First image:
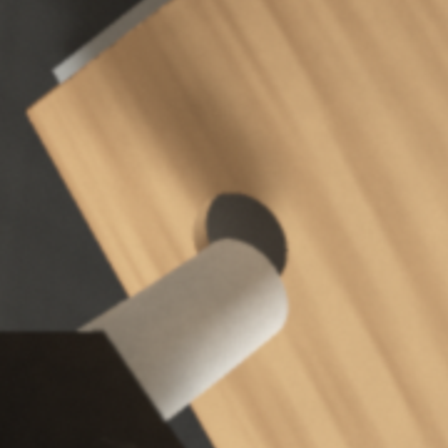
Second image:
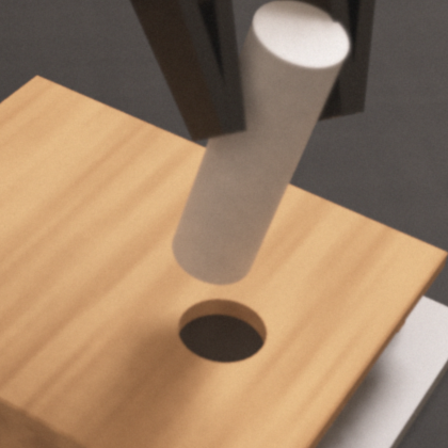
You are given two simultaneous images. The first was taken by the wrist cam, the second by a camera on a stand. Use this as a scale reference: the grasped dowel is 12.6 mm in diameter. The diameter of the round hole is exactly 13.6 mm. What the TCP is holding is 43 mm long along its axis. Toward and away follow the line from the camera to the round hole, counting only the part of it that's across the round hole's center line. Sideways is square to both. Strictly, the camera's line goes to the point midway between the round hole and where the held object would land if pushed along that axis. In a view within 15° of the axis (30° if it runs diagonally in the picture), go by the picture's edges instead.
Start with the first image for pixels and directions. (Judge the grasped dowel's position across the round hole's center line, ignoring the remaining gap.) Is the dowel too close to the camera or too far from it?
Too close

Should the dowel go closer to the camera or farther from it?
Farther

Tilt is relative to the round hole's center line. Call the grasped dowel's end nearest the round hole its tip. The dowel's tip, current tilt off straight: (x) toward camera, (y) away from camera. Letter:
x

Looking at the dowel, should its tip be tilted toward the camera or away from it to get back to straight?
away
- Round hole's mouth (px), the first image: [239, 243]
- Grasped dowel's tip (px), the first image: [242, 289]
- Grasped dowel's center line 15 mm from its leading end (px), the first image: [152, 355]
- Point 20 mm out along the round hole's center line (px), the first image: [152, 309]
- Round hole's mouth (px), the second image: [222, 330]
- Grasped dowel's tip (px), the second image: [212, 252]
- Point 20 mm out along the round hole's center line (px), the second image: [235, 231]
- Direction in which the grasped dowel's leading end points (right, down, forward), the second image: [-0.25, 0.65, 0.72]
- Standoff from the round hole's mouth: 11 mm
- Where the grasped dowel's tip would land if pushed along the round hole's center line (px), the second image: [206, 303]
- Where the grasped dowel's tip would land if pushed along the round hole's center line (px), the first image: [282, 253]

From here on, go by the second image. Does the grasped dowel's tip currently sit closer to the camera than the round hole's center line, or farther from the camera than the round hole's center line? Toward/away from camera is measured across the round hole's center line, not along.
Farther
